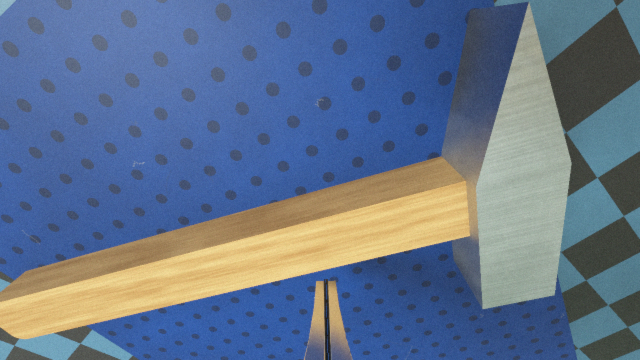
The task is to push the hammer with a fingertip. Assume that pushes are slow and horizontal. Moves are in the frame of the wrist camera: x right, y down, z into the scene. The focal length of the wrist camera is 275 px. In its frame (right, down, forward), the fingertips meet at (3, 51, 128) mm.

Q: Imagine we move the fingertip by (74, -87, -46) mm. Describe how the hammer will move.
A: It slides, and turns clockwise by about 20° (seen from above).

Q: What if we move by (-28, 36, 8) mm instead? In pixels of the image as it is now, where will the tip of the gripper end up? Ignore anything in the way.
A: (269, 355)

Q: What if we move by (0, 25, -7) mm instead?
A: (326, 353)
